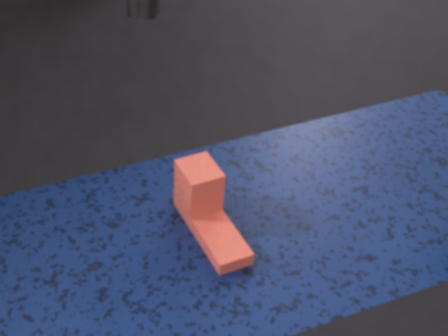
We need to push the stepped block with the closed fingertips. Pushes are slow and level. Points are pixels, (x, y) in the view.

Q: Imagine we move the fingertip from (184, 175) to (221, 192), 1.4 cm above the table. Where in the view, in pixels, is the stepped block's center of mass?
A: (204, 203)

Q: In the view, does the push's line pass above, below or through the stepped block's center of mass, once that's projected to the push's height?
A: Above it

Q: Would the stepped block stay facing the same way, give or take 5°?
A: No.
